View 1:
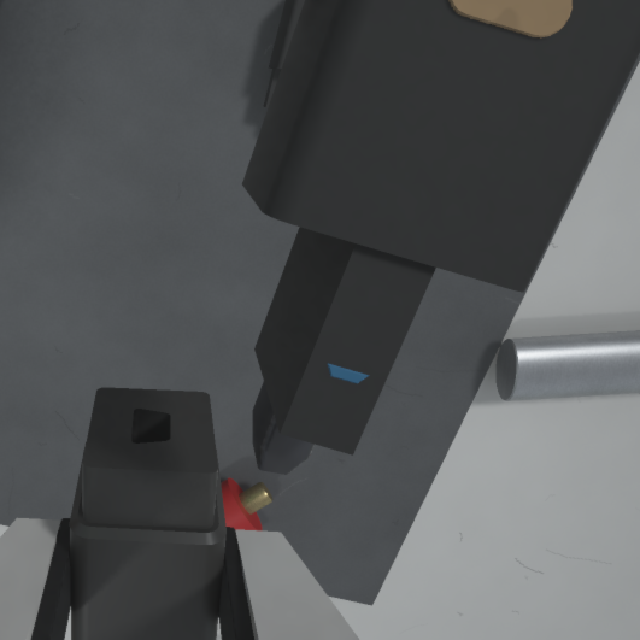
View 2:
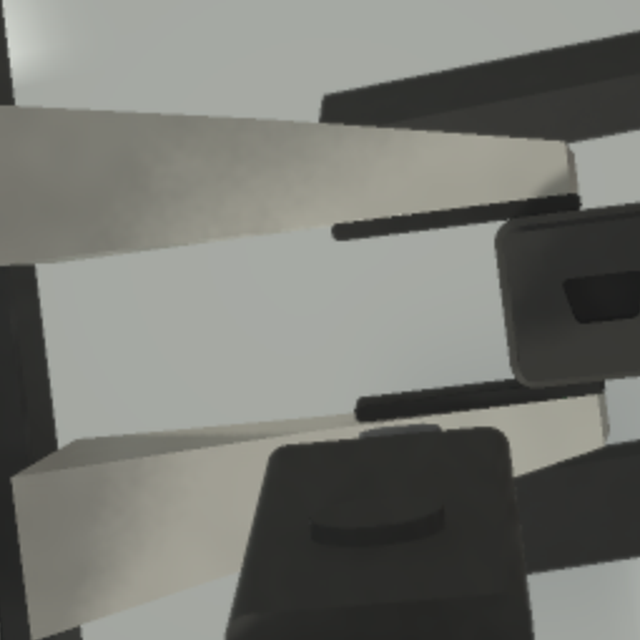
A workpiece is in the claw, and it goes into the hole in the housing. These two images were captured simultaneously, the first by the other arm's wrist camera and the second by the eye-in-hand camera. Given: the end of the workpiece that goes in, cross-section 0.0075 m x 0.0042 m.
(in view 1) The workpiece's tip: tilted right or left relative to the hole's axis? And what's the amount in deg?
left, 14 degrees
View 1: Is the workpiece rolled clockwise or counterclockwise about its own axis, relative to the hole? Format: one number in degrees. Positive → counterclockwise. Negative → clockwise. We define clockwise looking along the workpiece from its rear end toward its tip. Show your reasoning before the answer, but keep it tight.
Across its tip, its midline runs from [255, 454] to [285, 463]
Matched to the hole, that would run from [255, 455] to [285, 463]
So it's rolled about 2° clockwise
Final answer: -2
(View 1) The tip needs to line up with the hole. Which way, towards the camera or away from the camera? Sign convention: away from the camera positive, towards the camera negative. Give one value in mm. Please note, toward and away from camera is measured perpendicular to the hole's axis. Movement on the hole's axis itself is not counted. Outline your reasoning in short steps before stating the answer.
Tip at [270, 459], hole at [151, 425]
Gap along the axis ≈ 9.5 mm
Pushed straight in, it lands at [259, 547]
Its miss has a component of 108.7 px towards the camera
Scale that way ≈ 5.73 px/mm
Offset = 108.7 / 5.73 = 19.0 mm
Final answer: 19.0
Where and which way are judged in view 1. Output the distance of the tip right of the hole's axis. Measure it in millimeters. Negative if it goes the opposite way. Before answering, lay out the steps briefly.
Tip at [270, 459], hole at [151, 425]
Gap along the axis ≈ 9.5 mm
Pushed straight in, it lands at [259, 547]
Its miss has a component of 114.9 px right
Scale that way ≈ 9.67 px/mm
Offset = 114.9 / 9.67 = 11.9 mm
Final answer: 11.9
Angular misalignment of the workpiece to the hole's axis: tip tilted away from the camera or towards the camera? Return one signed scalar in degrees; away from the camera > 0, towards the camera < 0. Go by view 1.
-6
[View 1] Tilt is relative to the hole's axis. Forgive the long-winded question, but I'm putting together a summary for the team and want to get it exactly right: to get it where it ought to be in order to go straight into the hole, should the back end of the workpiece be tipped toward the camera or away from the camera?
Toward
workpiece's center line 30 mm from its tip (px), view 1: [412, 104]
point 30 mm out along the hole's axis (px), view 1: [161, 170]
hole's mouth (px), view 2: [605, 297]
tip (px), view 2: [402, 439]
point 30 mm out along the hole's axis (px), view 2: [611, 318]
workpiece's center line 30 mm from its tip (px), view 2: [395, 600]
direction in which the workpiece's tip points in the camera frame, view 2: [0.06, -0.25, 0.97]
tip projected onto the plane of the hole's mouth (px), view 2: [414, 424]
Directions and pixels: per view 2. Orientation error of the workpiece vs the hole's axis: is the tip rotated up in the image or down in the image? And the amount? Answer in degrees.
up, 14 degrees
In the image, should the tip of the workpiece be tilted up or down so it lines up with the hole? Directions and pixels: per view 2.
down
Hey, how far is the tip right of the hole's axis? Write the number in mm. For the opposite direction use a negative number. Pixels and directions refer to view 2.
-18.5
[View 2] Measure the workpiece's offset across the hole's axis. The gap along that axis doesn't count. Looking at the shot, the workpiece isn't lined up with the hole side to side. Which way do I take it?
Right
